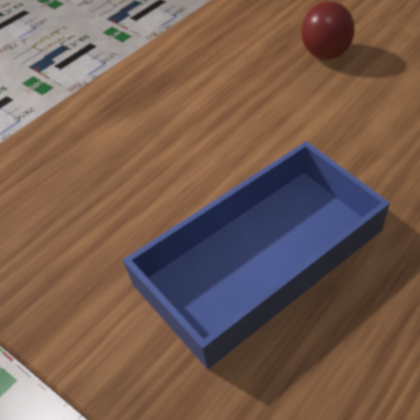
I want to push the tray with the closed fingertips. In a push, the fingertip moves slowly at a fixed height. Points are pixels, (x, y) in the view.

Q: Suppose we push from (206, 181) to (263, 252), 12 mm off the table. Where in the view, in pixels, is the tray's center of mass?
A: (261, 248)

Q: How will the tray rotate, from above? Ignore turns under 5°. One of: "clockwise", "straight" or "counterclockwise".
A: straight
